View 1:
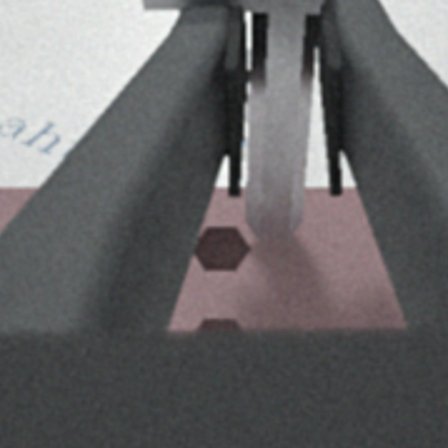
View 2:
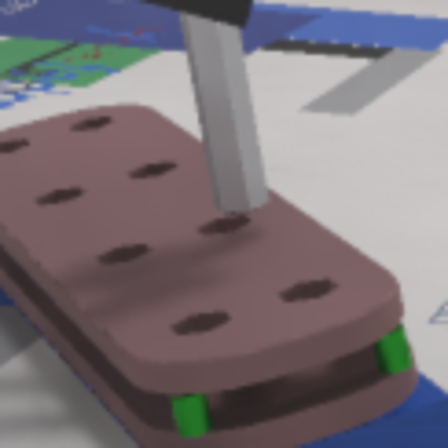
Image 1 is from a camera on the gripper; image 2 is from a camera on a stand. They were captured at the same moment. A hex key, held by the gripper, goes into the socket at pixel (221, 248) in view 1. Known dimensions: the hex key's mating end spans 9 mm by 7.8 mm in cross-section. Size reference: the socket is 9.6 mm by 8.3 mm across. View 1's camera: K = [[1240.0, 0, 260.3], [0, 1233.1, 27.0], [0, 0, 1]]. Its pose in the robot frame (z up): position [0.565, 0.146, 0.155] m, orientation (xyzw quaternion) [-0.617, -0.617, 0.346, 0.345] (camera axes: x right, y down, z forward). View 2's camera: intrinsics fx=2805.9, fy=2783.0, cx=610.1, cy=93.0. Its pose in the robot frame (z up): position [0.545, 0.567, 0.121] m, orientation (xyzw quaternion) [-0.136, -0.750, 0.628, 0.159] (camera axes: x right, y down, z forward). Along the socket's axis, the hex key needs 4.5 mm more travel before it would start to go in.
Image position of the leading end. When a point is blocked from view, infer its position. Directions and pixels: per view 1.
[273, 223]

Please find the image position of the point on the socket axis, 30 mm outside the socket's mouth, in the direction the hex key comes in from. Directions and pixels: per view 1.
[215, 130]

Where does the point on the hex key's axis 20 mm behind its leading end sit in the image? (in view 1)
[278, 140]

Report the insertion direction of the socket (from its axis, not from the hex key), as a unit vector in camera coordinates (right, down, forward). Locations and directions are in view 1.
[0.00, 0.69, 0.73]

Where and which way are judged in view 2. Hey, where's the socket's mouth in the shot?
[223, 225]

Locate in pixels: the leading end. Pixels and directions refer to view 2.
[242, 206]

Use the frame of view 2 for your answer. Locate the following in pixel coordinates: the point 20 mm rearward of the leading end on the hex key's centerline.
[221, 87]

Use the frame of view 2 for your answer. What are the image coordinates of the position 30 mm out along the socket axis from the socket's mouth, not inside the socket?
[183, 48]

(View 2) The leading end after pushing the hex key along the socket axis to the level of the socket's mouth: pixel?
[248, 233]

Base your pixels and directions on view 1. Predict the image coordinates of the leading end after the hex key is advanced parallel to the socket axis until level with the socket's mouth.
[273, 239]

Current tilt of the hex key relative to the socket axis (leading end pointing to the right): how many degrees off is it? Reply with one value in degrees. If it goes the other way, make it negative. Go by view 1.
-2

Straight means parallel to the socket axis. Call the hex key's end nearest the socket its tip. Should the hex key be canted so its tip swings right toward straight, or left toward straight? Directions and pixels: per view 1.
Right

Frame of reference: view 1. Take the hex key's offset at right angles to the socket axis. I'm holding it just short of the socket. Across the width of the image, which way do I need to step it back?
To the left.

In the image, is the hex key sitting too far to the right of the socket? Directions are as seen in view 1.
Yes

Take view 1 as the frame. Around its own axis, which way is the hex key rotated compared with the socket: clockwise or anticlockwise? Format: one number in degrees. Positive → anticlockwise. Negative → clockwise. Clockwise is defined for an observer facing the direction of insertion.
0

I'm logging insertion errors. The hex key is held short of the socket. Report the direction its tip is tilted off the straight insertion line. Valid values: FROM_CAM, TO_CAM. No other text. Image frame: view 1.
TO_CAM

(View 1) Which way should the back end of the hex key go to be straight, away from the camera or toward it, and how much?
Toward the camera, 2 degrees.

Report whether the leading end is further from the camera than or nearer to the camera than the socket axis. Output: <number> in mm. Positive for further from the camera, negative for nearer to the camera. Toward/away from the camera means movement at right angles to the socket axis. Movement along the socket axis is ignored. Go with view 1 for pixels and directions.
2

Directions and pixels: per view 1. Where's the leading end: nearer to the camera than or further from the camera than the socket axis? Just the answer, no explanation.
Further
